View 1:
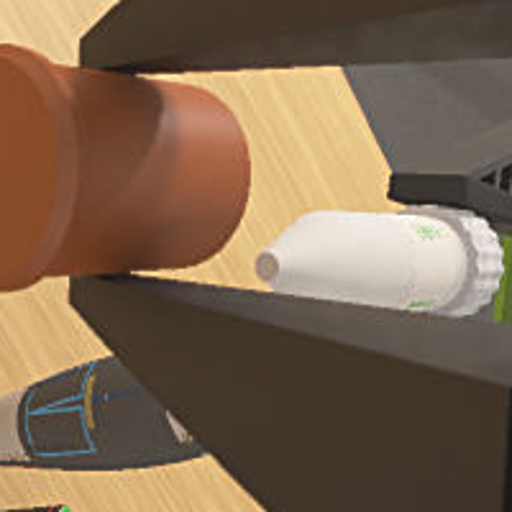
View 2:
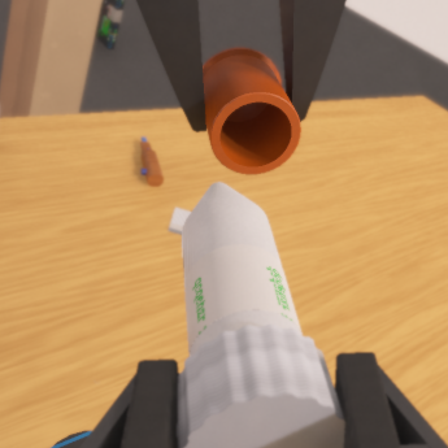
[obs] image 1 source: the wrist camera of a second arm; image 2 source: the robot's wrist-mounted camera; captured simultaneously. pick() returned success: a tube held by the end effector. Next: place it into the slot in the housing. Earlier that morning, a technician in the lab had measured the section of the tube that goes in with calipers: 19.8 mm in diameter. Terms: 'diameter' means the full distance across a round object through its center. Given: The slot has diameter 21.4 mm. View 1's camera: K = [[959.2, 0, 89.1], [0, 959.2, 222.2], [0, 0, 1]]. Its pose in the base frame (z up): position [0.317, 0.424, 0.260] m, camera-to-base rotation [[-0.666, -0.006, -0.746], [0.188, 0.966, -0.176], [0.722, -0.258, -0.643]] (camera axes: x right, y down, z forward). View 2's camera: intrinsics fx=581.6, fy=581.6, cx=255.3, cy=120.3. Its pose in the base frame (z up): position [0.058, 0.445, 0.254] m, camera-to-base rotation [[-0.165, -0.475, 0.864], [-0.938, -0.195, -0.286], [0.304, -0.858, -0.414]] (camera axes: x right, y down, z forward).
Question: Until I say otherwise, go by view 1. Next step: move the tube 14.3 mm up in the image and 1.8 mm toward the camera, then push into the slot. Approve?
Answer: Yes. It's already straight, so go ahead.
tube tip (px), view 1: (266, 266)
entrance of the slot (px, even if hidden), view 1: (175, 176)
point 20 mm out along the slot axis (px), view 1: (254, 180)
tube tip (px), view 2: (218, 190)
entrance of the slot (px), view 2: (256, 135)
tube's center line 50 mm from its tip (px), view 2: (246, 346)
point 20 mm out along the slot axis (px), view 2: (270, 170)
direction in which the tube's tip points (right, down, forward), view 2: [-0.15, -0.44, 0.89]
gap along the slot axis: 25.8 mm
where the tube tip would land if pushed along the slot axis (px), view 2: (207, 142)
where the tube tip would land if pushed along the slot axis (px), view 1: (167, 273)
